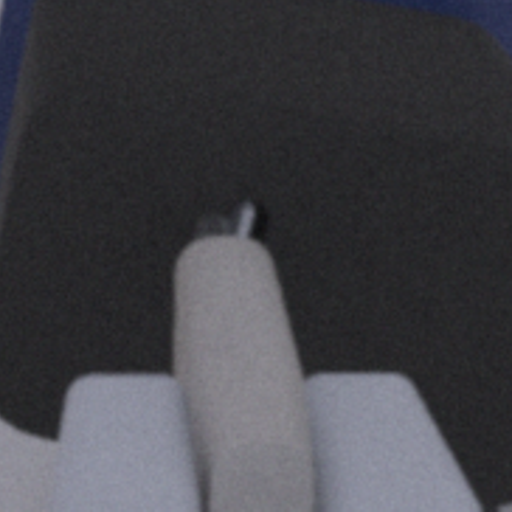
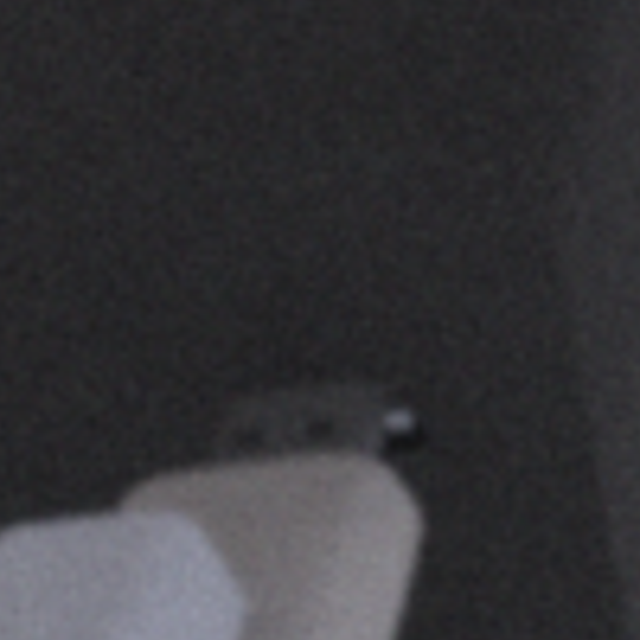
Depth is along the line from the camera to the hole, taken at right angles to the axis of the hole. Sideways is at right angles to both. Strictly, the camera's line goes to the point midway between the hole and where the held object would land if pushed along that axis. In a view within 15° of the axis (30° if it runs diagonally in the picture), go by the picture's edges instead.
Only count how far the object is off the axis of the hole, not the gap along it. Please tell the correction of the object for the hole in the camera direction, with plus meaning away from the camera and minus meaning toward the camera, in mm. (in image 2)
+1.5 mm

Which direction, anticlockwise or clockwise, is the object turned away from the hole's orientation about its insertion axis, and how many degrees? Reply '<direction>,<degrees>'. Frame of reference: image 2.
anticlockwise,12

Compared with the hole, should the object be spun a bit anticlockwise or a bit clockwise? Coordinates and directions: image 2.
clockwise

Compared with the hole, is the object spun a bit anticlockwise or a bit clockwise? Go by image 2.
anticlockwise

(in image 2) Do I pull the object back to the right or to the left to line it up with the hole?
right
